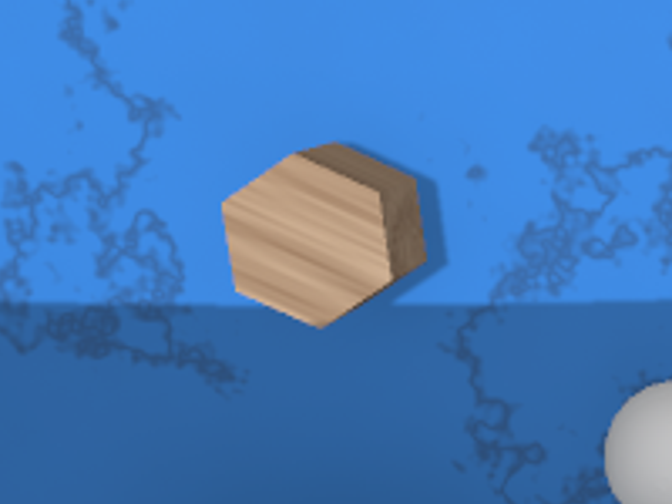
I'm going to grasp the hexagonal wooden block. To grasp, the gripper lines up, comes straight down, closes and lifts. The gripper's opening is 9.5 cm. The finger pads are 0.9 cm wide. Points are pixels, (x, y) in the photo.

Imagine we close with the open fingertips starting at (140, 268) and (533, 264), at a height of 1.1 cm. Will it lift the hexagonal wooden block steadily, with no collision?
Yes.
